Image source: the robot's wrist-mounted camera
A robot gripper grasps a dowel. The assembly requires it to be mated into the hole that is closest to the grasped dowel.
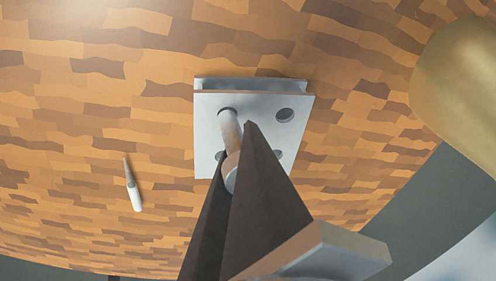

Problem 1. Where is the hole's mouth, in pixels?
(227, 115)

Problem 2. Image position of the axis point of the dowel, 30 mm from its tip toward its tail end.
(236, 148)

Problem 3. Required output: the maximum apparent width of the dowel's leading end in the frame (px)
17 px

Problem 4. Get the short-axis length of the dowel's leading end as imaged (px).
14 px

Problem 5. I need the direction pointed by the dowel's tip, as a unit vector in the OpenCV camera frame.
[-0.25, -0.56, 0.79]

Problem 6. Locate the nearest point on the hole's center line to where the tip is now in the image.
(227, 118)

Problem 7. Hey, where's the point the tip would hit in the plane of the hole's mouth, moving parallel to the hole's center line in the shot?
(226, 114)

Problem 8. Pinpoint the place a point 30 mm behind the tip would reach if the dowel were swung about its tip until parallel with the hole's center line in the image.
(231, 154)

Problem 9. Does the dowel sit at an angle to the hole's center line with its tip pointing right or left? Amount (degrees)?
Left, 6°

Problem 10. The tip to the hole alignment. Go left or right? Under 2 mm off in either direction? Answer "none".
none

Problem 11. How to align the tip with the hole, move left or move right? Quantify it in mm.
Right, 1 mm

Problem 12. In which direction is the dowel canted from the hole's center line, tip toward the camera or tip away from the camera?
Away

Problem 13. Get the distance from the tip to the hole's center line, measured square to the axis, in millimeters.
1 mm
